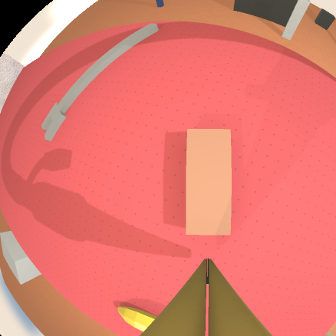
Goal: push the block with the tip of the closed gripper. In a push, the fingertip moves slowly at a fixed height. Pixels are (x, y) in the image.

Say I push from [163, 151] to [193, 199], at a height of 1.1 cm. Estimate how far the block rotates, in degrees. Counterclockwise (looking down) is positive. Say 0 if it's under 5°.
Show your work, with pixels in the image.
In the image, it goes mostly down.
The center of mass is at [208, 181].
The push's line passes left of the center of mass.
Pushing down, left of the center of mass, turns it counterclockwise.
Answer: 11
